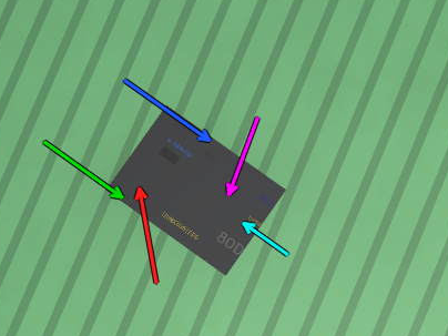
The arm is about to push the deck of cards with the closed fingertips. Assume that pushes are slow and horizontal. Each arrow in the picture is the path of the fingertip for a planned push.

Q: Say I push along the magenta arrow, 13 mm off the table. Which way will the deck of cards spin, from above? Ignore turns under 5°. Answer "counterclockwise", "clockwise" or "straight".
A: clockwise
